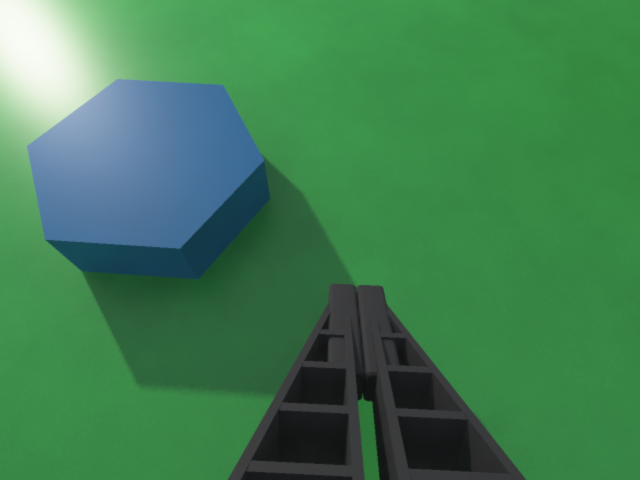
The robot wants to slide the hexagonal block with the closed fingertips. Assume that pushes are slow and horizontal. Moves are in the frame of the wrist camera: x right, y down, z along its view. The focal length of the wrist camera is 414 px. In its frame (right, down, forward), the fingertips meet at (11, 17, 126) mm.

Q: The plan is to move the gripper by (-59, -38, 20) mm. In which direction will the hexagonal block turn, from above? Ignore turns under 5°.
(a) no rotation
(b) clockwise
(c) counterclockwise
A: a

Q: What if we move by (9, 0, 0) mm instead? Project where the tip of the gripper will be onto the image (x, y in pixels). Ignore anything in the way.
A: (386, 295)

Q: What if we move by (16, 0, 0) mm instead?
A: (409, 295)
